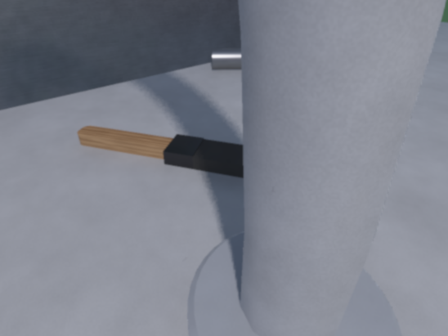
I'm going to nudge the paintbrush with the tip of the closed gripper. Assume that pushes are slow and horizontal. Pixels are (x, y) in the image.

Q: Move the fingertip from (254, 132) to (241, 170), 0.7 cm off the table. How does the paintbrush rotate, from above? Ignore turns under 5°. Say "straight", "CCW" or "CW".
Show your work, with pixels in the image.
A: In the image, it goes mostly down.
The center of mass is at (169, 148).
The push's line passes right of the center of mass.
Pushing down, right of the center of mass, turns it clockwise.
Answer: CW
